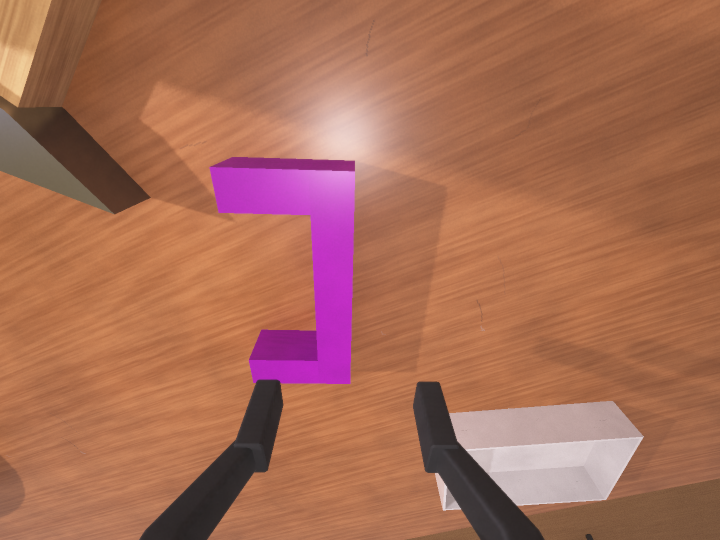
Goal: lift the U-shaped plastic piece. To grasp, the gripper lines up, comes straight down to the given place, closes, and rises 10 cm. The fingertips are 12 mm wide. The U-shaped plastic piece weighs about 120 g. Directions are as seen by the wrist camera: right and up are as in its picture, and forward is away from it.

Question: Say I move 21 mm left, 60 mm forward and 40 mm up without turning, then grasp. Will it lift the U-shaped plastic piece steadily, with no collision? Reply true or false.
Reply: true

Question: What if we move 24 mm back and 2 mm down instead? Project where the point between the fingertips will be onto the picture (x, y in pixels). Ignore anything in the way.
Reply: [345, 433]

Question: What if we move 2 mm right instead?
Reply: [353, 393]
